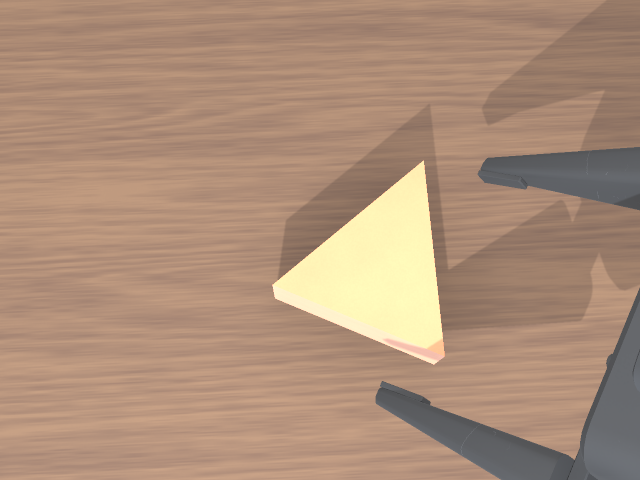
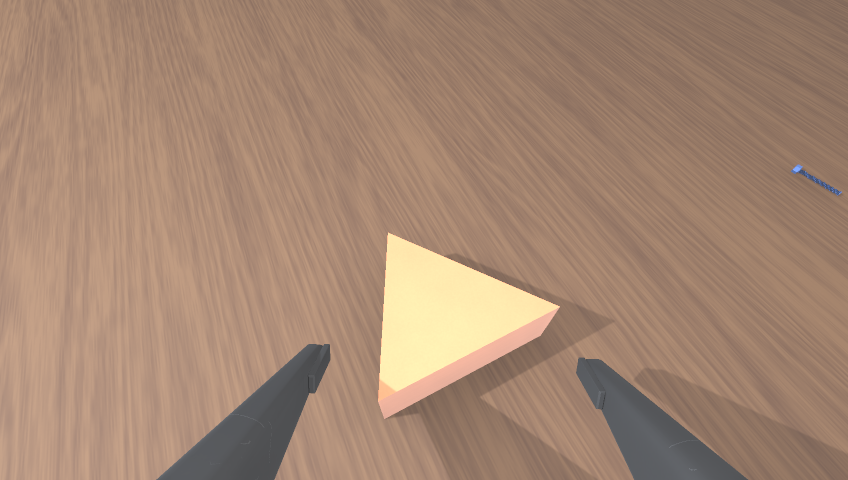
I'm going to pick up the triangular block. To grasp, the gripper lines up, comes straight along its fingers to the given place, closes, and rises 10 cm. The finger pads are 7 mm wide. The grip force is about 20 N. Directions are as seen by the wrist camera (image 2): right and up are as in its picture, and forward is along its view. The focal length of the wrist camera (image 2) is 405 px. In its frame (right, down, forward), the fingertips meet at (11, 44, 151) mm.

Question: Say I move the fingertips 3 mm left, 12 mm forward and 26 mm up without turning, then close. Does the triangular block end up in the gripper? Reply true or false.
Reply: false

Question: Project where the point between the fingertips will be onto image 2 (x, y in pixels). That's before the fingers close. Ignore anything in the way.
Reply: (443, 285)

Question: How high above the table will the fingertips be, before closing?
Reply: 38 mm
